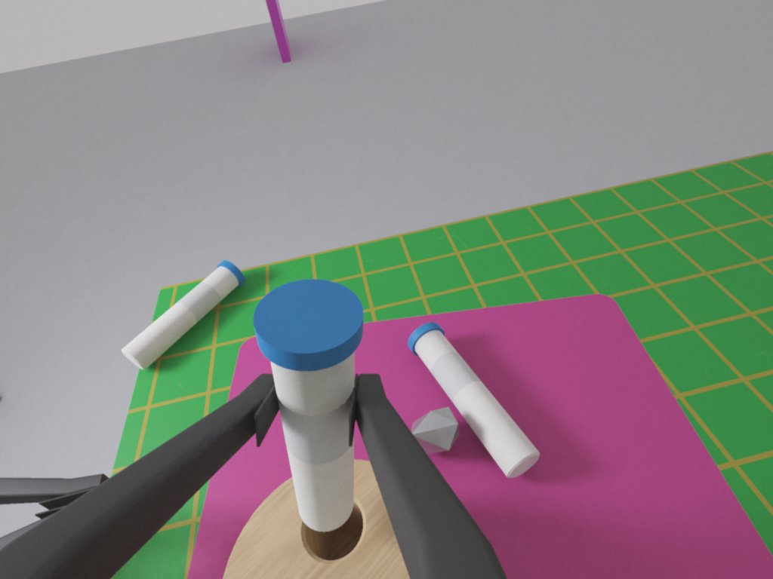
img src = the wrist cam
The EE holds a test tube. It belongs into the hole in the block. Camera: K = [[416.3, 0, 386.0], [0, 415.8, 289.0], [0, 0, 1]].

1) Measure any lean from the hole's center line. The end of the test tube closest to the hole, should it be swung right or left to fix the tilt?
It should be swung right.
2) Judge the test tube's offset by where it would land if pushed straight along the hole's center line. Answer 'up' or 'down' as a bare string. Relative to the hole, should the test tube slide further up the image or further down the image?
down
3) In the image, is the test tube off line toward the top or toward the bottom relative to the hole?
Toward the top
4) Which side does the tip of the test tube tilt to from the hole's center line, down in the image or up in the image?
Down
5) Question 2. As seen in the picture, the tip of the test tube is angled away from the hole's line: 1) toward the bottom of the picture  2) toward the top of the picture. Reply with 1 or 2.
1
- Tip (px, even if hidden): [326, 503]
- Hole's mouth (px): [333, 525]
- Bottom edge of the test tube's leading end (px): [323, 529]
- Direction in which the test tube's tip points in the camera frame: [-0.05, 0.77, 0.64]
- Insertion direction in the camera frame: [0.12, 0.69, 0.71]
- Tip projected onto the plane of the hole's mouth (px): [334, 514]
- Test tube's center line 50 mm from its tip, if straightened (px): [295, 457]
